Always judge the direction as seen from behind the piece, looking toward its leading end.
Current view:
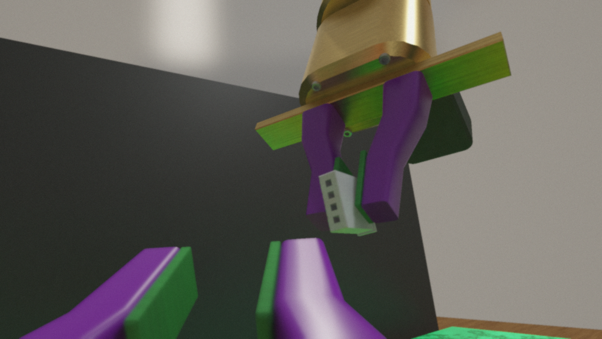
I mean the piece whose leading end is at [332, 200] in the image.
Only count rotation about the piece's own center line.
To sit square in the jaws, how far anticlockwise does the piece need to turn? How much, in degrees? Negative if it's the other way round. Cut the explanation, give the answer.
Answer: 6
